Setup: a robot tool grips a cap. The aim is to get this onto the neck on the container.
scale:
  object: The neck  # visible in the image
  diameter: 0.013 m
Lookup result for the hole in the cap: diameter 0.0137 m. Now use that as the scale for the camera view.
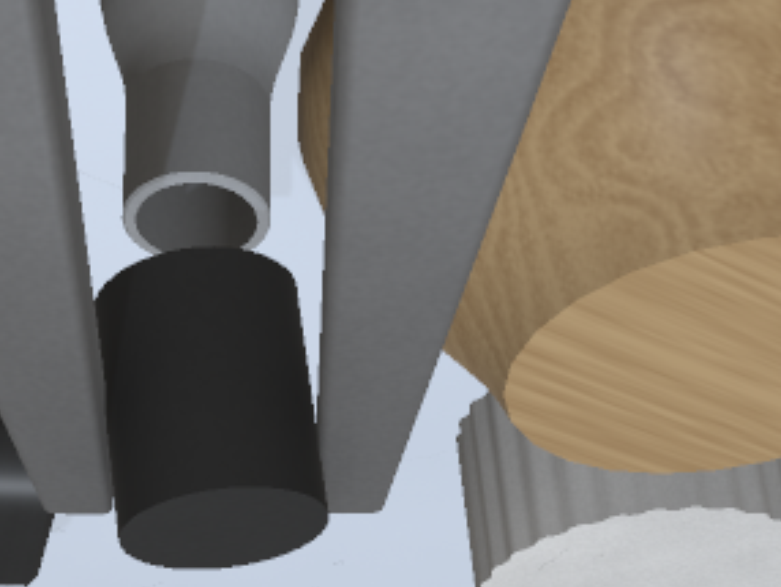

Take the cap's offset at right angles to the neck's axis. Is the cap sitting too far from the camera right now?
No
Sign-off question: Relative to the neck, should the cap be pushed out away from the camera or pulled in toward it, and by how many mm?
Out away from the camera, 1 mm
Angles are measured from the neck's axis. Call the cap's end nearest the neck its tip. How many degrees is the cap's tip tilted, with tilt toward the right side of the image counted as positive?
-7°
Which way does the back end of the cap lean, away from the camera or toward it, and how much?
Away from the camera, 7 degrees.
